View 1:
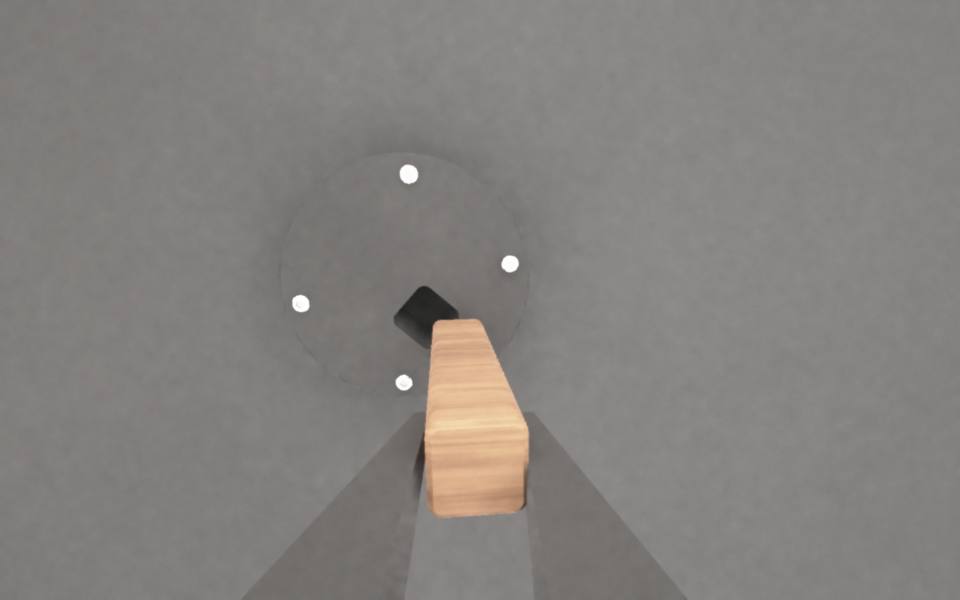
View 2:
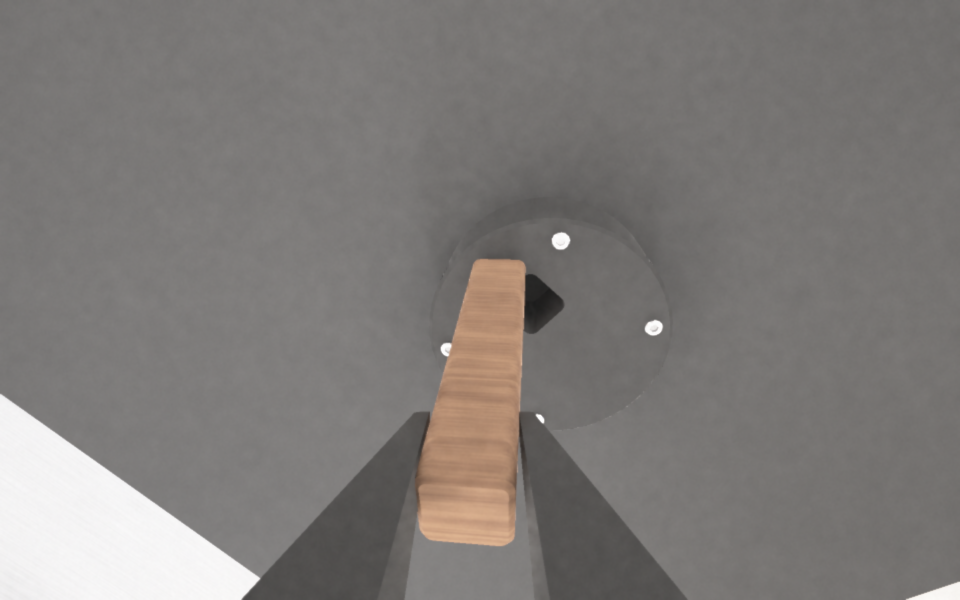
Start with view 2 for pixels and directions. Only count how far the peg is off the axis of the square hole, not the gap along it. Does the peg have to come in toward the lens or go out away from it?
out

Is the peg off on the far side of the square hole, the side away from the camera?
No

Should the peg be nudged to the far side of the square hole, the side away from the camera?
Yes

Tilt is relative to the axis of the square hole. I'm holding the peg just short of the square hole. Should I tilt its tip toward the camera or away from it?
Away from the camera.

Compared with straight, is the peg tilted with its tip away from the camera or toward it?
It's tilted with its tip toward the camera.

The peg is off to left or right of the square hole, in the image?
Left

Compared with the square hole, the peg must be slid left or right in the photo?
Right
